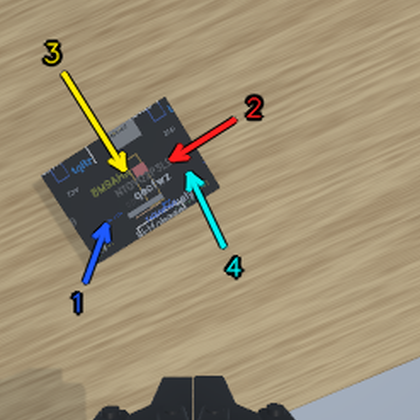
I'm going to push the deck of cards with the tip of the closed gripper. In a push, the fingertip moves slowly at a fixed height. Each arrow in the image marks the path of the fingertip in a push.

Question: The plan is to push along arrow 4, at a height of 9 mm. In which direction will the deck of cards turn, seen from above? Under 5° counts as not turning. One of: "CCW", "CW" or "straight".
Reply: CCW
